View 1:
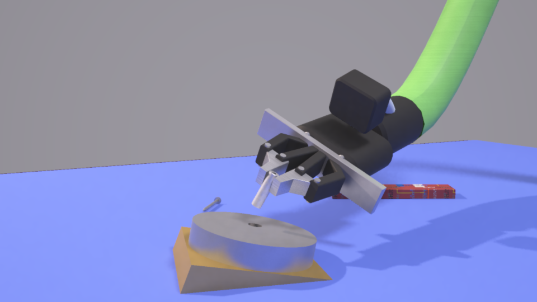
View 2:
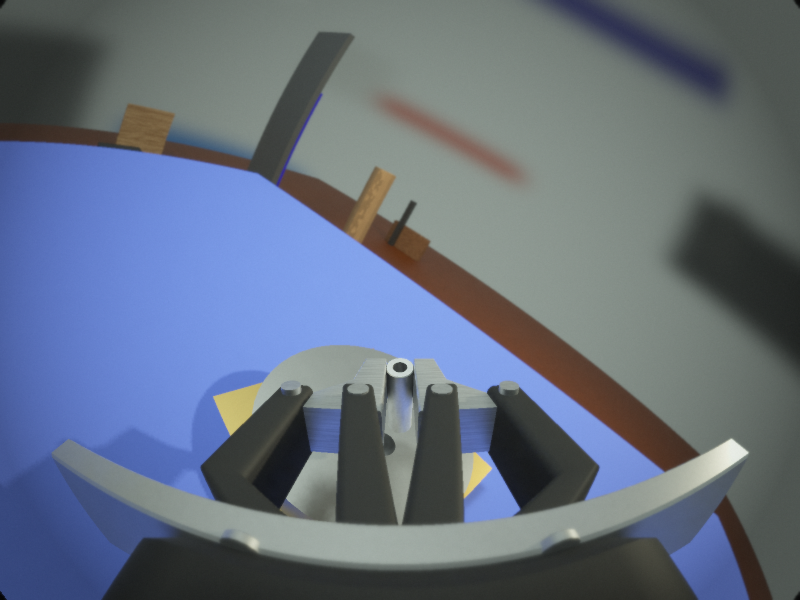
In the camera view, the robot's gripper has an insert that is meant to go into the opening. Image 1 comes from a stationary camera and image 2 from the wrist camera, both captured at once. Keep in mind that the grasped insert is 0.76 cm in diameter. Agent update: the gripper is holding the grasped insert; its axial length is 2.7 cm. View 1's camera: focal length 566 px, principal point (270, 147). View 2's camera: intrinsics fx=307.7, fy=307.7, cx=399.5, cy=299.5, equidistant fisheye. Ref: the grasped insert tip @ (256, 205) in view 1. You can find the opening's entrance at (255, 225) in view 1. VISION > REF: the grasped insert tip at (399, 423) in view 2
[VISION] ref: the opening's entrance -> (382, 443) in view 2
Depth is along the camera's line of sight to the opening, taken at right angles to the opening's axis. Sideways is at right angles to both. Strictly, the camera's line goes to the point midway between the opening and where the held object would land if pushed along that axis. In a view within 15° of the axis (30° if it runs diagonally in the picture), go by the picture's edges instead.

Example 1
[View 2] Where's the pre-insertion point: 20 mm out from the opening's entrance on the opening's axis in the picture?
(401, 412)
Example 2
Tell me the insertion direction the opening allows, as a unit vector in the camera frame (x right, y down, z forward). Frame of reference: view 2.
[-0.35, 0.80, 0.48]
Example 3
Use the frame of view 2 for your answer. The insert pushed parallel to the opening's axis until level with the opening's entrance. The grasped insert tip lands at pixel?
(386, 443)
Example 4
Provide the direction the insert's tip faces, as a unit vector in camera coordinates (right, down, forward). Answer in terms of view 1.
[-0.48, 0.85, 0.22]
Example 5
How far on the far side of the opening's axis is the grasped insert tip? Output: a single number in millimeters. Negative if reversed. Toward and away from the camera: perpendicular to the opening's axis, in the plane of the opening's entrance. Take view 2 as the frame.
1.0
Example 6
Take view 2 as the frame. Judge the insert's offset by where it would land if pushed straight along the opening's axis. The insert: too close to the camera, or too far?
Too far
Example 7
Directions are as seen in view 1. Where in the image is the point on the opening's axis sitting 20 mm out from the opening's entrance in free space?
(260, 197)
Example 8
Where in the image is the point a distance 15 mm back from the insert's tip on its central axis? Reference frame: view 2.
(399, 395)
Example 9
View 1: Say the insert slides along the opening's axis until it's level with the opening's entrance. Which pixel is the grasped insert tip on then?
(252, 224)
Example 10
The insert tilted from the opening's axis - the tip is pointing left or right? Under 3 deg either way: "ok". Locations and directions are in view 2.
right
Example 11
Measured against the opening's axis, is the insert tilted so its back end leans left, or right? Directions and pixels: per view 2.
left
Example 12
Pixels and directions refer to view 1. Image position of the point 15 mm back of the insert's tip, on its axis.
(266, 187)
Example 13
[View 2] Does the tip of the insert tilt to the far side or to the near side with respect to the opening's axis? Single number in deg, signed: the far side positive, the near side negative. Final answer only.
11
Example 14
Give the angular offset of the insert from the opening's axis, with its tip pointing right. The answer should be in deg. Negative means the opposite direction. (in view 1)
-18
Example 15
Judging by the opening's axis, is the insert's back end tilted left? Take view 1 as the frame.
no
